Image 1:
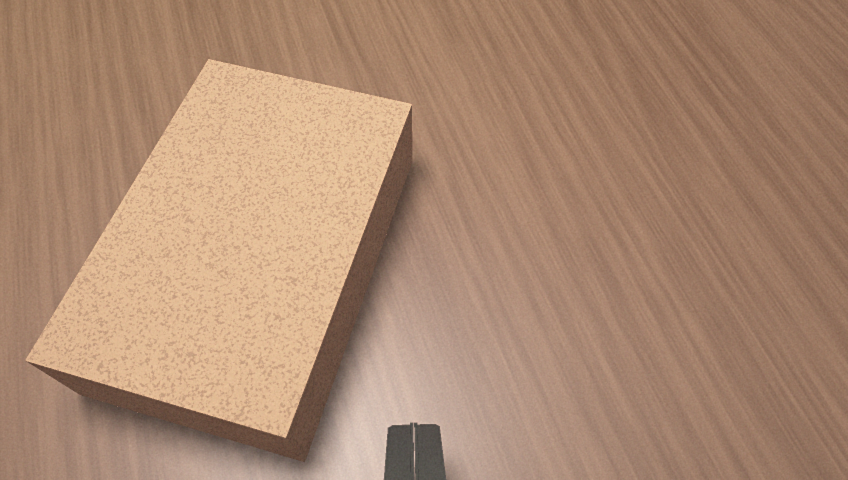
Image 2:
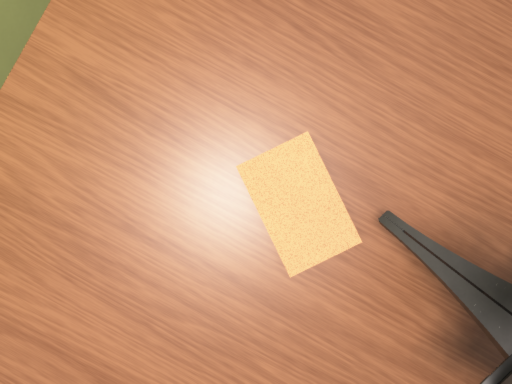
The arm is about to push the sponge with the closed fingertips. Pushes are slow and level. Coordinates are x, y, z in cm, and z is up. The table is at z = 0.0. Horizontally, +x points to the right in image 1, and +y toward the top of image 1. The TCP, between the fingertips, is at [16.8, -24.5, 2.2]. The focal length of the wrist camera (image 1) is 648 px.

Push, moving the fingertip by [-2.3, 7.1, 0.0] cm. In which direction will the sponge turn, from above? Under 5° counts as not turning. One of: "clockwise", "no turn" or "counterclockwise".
counterclockwise

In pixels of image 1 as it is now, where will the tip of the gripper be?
[338, 191]

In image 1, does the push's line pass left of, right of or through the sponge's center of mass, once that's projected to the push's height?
Right of it

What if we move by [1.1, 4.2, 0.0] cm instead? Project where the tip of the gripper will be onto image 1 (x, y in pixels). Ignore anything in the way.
[456, 278]
